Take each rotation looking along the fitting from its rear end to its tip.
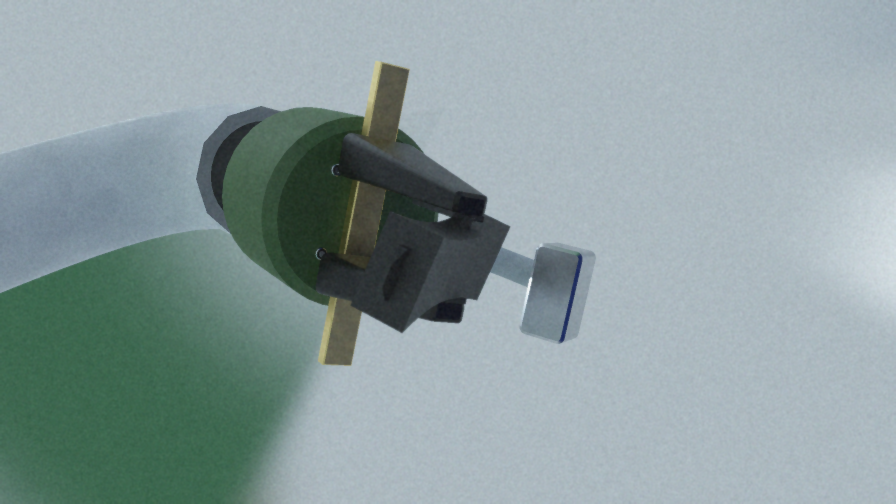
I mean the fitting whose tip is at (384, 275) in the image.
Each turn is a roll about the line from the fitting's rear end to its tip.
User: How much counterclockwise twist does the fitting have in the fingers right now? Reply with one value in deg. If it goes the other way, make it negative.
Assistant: 12
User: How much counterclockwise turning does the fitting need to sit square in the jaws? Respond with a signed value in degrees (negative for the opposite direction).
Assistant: -12
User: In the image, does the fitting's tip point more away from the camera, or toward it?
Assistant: Toward
